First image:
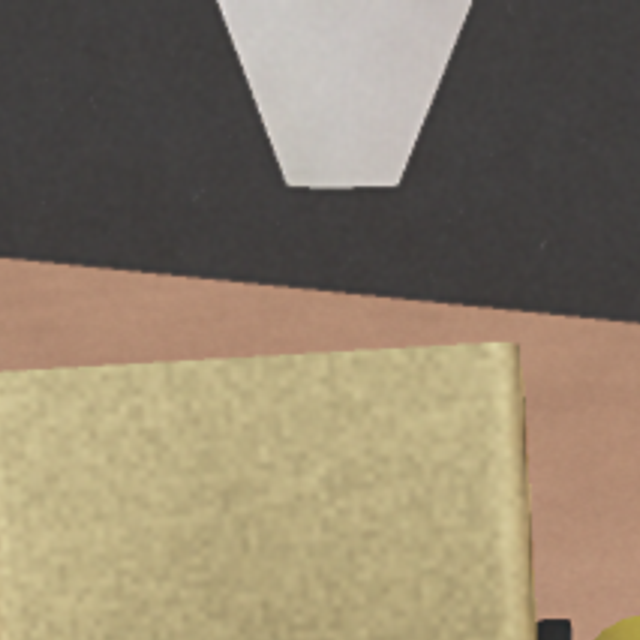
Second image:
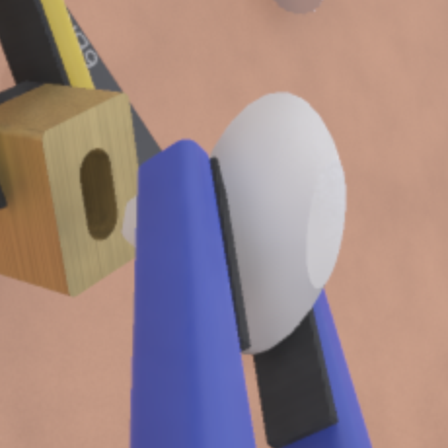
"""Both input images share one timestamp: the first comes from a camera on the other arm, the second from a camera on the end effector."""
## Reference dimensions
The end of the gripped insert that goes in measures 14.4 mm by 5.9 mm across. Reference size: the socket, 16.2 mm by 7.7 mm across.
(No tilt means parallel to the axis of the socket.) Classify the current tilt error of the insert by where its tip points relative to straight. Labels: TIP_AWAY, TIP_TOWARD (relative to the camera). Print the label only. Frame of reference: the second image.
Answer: TIP_AWAY
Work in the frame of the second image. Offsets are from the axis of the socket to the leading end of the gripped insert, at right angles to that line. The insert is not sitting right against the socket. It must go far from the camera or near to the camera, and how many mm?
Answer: Far from the camera, by 1.7 mm.
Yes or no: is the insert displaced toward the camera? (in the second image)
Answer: Yes
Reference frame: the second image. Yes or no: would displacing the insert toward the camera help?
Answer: No
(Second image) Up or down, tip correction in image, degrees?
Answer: Up 7.7°
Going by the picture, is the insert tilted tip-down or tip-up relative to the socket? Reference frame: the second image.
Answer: tip-down
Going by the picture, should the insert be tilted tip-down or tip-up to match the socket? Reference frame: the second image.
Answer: tip-up
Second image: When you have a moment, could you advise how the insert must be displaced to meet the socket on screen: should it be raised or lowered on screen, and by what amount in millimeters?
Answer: Raised, 2.8 mm
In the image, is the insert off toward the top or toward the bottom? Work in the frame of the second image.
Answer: Bottom
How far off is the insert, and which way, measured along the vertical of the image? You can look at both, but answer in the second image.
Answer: 2.8 mm toward the bottom
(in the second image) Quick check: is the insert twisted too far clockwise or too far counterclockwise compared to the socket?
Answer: clockwise
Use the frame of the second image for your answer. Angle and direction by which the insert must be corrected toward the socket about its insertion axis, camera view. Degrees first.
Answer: 34.2° counterclockwise
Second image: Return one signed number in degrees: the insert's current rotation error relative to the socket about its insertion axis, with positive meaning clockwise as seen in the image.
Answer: 34.2
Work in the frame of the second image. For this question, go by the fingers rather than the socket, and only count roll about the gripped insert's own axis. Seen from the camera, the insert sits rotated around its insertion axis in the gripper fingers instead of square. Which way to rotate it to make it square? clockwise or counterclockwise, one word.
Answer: clockwise
